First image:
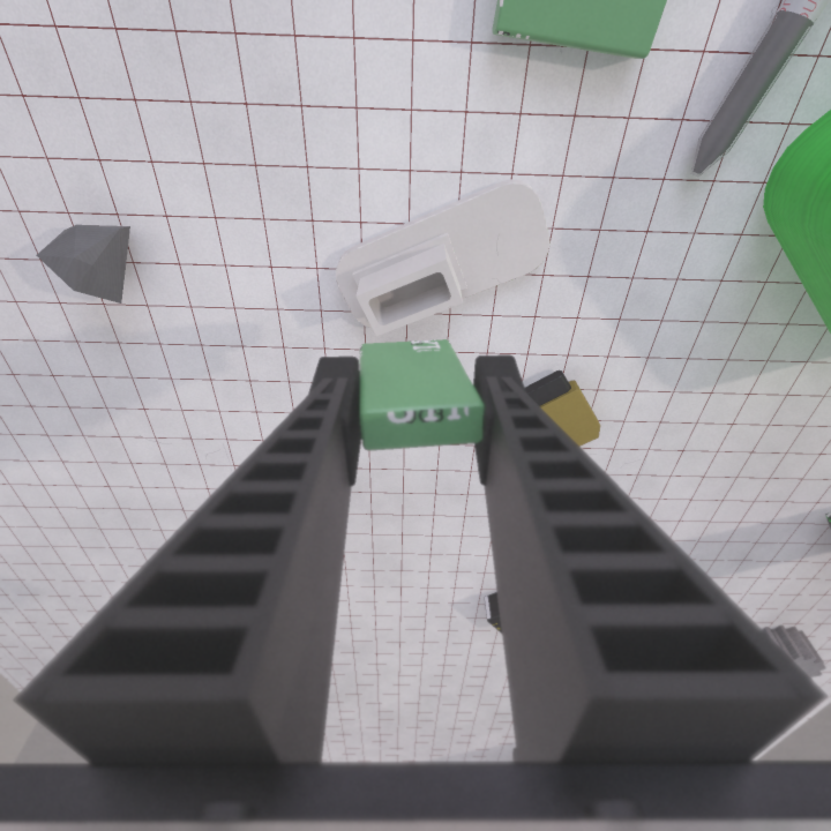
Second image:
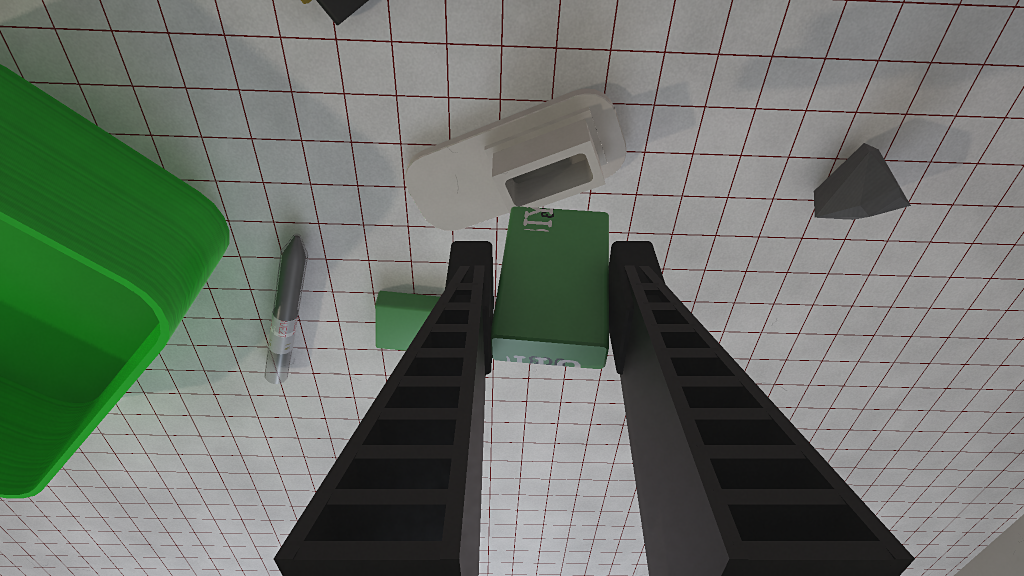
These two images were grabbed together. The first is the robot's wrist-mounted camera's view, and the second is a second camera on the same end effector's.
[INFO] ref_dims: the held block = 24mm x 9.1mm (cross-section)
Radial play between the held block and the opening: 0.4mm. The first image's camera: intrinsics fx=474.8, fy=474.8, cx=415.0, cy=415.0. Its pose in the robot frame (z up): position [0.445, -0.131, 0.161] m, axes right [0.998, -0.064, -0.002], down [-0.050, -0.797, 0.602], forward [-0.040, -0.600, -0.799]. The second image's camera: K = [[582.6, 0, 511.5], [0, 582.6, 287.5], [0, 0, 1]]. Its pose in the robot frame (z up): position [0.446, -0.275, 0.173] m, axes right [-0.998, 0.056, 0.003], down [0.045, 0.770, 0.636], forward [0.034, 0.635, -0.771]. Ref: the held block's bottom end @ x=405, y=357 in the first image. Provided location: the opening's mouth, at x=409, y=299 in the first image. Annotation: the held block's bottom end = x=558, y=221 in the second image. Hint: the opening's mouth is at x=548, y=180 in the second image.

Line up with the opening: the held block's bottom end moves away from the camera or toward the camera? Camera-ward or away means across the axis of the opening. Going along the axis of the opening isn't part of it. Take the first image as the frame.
Toward

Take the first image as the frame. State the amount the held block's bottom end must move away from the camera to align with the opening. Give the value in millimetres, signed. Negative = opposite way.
-4
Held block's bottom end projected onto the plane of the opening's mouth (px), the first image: x=407, y=312

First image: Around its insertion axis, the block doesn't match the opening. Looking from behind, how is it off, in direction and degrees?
Clockwise by 22°

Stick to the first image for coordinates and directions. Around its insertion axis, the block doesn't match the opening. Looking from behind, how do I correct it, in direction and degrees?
Counter-clockwise by 22°
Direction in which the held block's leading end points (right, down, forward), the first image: [-0.11, -0.45, 0.88]
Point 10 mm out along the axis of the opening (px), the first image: x=409, y=313
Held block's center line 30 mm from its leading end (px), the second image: x=551, y=315
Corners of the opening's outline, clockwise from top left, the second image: x=503, y=181, x=584, y=151, x=594, y=180, x=515, y=207

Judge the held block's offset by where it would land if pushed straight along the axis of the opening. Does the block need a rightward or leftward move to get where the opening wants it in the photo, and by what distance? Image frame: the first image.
Rightward, 1 mm

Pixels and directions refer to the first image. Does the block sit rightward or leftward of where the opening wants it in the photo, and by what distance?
Leftward, 1 mm
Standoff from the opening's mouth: 28 mm

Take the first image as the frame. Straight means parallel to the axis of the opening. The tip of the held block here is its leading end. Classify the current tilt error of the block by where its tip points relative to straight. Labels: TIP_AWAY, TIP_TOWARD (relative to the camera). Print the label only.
TIP_AWAY
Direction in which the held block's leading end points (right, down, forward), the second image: [0.11, -0.75, 0.65]
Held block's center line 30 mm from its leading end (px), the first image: x=418, y=405
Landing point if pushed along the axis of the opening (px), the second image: x=552, y=167

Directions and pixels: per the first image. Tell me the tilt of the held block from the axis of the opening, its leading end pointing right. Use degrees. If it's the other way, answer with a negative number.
-6

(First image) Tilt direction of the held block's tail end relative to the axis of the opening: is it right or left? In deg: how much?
Right, 6 deg

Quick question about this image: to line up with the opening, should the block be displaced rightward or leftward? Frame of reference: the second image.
It should be displaced leftward.
